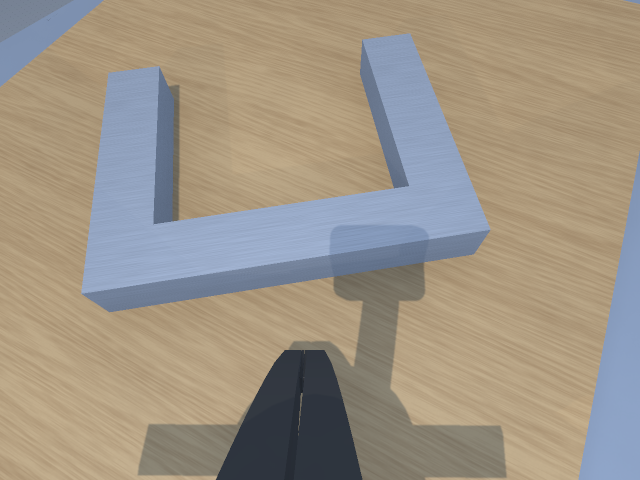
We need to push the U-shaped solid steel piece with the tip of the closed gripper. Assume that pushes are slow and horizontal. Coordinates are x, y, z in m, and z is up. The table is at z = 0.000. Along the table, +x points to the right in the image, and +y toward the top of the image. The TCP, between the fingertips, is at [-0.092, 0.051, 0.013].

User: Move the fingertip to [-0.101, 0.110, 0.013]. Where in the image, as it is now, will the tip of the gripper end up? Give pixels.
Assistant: [288, 220]

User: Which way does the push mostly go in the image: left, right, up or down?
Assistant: up

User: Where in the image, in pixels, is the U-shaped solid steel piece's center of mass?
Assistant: [280, 181]

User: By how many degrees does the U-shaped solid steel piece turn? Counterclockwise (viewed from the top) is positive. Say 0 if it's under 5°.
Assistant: 0

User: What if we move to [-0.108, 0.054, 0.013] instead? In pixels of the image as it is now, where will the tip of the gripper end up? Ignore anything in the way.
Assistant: [262, 351]
